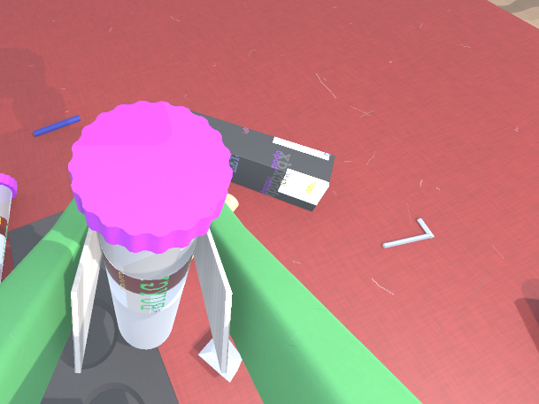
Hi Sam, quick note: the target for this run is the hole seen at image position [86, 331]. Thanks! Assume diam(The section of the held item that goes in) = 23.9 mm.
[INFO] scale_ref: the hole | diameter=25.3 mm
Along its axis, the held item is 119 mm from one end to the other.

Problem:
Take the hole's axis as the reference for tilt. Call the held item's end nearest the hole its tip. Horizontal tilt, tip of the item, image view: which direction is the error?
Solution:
Left
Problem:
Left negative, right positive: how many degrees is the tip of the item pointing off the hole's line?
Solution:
-3°
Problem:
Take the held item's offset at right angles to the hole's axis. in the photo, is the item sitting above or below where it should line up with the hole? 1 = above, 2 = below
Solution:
1
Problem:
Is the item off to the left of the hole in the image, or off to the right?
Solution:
It's off to the right.
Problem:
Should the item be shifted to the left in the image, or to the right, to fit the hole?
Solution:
It should be shifted to the left.
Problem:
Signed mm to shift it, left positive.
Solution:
27 mm
